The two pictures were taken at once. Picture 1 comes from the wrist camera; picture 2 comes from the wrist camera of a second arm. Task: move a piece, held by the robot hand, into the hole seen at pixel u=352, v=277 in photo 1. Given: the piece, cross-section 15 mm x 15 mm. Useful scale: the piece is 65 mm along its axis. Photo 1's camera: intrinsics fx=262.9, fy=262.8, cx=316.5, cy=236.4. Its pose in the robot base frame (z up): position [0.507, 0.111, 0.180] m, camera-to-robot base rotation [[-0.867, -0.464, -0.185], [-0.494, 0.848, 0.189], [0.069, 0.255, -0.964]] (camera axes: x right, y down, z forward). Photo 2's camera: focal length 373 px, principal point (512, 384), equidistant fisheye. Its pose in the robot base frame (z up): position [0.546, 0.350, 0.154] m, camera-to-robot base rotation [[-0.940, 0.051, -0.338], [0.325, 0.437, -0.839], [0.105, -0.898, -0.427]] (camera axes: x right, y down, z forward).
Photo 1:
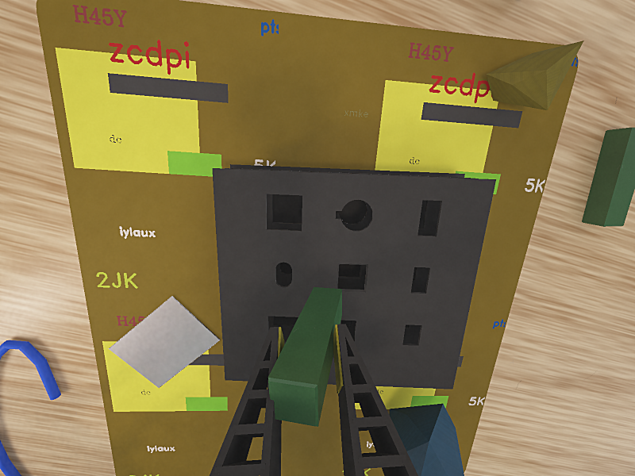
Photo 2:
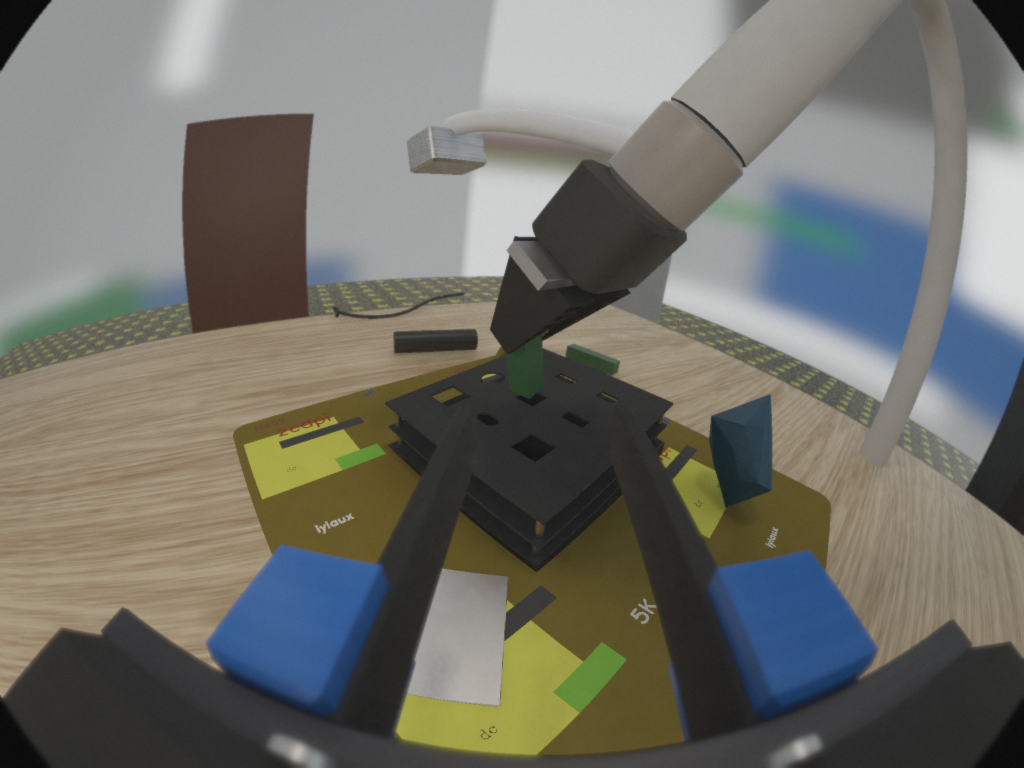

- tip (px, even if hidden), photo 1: (328, 300)
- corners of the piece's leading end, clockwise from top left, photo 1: (315, 287), (341, 289), (340, 313), (315, 311)
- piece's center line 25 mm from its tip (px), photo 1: (319, 327)
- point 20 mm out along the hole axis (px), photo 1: (356, 293)
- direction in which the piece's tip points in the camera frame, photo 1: [0.20, -0.24, 0.95]
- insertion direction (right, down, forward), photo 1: [0.01, -0.25, 0.97]
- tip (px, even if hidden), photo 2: (527, 389)
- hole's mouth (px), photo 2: (531, 396)
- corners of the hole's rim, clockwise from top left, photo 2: (514, 396), (530, 388), (547, 397), (532, 405)
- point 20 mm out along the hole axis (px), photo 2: (533, 369)
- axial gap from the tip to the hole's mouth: 14 mm
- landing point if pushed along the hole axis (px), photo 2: (525, 408)
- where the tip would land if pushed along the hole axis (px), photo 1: (327, 288)
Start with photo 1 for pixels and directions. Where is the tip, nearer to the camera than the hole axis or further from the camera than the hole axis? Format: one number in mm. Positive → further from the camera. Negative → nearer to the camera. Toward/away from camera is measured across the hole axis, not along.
4
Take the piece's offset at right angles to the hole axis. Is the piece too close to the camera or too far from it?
Too far
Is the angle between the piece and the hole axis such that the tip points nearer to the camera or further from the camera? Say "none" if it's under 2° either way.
further
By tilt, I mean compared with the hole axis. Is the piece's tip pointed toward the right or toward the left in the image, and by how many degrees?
Toward the right, 10.8°
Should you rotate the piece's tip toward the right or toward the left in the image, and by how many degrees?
Toward the left, 10.8°
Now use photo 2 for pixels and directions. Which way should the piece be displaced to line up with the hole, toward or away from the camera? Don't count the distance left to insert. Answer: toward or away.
away
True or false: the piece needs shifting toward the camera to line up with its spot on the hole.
False
